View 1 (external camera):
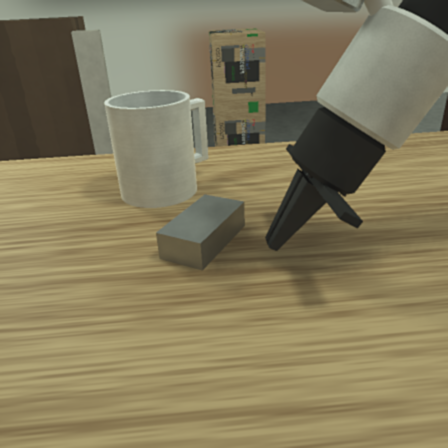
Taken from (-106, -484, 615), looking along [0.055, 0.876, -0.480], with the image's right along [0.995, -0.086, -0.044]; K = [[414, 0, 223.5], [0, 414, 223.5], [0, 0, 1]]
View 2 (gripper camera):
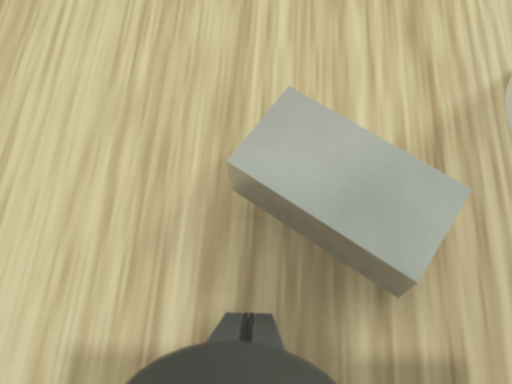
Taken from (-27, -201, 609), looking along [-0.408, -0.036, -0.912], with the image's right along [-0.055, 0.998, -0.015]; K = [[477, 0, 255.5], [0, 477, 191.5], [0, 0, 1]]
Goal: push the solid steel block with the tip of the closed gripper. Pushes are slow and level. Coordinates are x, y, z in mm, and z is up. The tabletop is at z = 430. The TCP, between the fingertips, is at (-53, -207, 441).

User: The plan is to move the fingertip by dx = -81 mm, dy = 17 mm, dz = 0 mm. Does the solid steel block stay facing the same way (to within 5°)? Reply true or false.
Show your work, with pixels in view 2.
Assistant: The push goes from (248, 322) to (303, 122).
In view 2, it goes mostly up.
The center of mass is at (342, 189).
The push's line passes left of the center of mass.
Pushing up, left of the center of mass, turns it clockwise.
Answer: false
